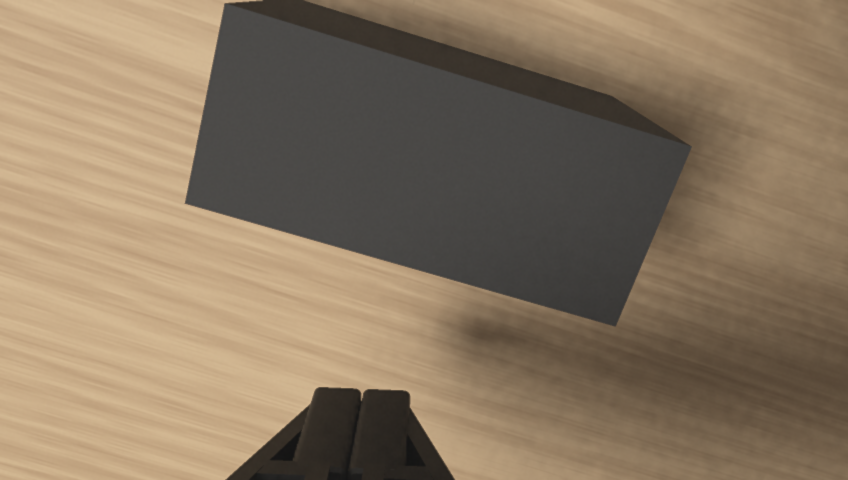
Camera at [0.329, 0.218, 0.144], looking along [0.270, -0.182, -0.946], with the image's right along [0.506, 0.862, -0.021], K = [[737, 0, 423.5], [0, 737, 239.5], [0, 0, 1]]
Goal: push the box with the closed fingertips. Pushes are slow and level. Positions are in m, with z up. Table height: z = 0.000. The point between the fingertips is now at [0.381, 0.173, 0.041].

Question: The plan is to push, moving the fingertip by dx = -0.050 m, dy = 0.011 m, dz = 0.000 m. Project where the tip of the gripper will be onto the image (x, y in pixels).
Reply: [239, 131]

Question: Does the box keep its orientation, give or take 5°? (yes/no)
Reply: no

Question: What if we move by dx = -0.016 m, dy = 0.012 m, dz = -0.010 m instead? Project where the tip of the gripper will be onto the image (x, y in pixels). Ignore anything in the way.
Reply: [378, 292]

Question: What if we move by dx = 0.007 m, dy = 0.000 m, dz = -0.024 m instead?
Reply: [393, 385]

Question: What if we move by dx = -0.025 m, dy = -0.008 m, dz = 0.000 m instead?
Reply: [234, 331]
